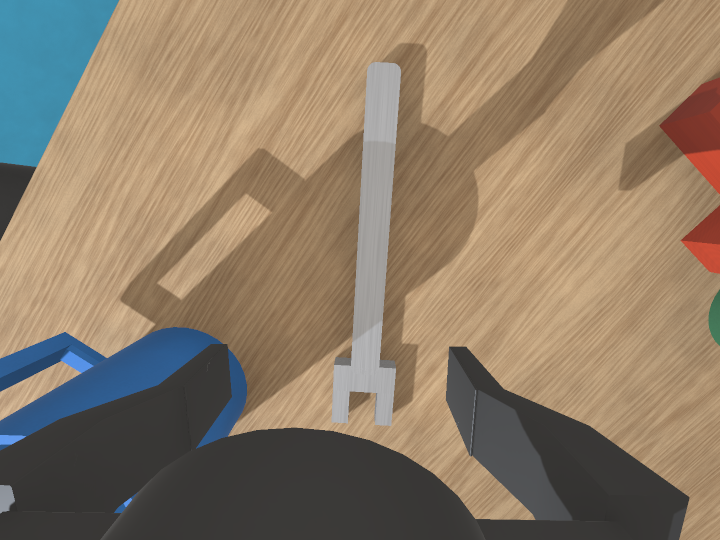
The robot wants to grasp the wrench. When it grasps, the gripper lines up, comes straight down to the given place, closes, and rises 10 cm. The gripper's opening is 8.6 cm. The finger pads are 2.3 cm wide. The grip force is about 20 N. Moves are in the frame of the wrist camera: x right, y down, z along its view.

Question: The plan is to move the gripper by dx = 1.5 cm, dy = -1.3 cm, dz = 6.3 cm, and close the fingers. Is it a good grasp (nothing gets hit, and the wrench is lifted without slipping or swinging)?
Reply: Yes.

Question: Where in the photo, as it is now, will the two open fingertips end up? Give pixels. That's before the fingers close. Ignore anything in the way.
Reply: [299, 314] and [443, 315]

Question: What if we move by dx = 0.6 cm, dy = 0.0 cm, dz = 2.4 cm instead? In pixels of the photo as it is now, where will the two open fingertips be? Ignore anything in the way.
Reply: [264, 354] and [446, 356]

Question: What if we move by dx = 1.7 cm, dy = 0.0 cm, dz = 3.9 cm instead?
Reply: [293, 346] and [459, 348]

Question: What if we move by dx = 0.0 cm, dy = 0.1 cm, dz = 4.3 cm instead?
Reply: [263, 346] and [424, 348]

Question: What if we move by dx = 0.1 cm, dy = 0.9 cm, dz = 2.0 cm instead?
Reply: [250, 376] and [438, 378]

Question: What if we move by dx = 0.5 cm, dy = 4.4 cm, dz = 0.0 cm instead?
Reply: [242, 482] and [459, 486]

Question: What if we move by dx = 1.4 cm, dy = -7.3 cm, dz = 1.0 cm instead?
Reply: [272, 193] and [474, 194]

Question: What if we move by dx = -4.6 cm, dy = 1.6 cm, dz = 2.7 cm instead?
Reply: [159, 386] and [336, 388]
